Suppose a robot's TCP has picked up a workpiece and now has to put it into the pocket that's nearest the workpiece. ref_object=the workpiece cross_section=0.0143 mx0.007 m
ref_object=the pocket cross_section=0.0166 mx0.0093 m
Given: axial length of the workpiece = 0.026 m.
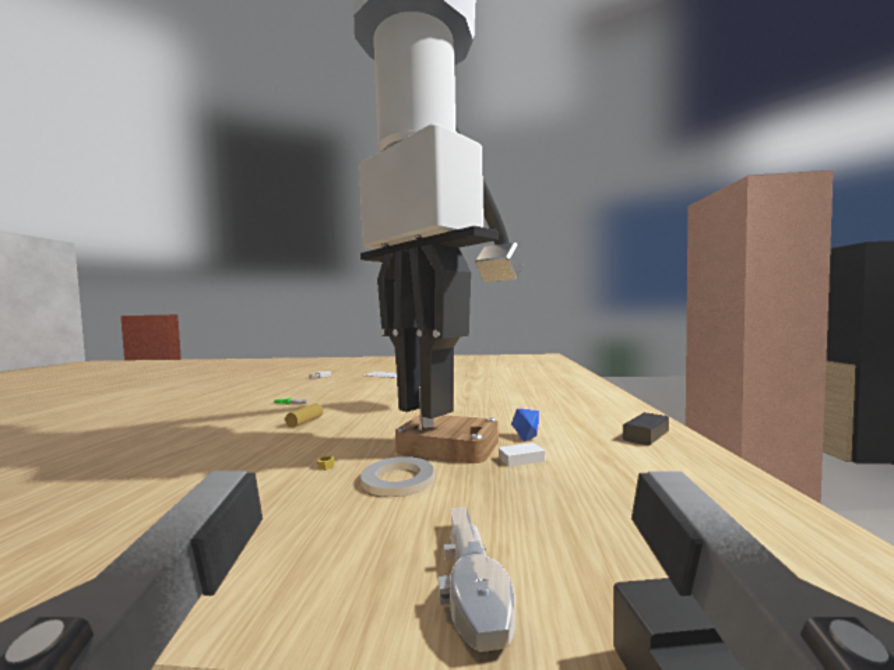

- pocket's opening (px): [422, 425]
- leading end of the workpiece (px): [426, 424]
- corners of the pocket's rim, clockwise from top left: [411, 428], [421, 421], [433, 422], [424, 429]
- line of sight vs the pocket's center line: 73°
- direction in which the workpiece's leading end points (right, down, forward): [0.03, 1.00, 0.06]
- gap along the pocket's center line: 2 mm
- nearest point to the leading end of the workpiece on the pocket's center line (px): [422, 423]
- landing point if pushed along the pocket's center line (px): [426, 427]

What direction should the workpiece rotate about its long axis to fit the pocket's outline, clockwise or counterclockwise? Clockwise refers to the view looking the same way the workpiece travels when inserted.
clockwise

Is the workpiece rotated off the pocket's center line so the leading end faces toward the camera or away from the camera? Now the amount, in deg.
0°

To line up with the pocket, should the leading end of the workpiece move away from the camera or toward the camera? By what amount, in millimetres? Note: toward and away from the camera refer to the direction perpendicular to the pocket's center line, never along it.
Can't tell exactly from this view: probably between 1 mm toward and 13 mm away. I'd look again from closer, or from another side.

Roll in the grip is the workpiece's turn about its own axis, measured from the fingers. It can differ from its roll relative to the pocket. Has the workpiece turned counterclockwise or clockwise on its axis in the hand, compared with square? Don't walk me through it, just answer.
clockwise

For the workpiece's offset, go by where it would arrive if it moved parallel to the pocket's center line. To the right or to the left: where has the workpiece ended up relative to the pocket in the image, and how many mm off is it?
To the right, 3 mm

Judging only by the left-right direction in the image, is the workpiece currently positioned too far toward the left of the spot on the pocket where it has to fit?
No

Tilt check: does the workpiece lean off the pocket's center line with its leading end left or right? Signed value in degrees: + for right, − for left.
0
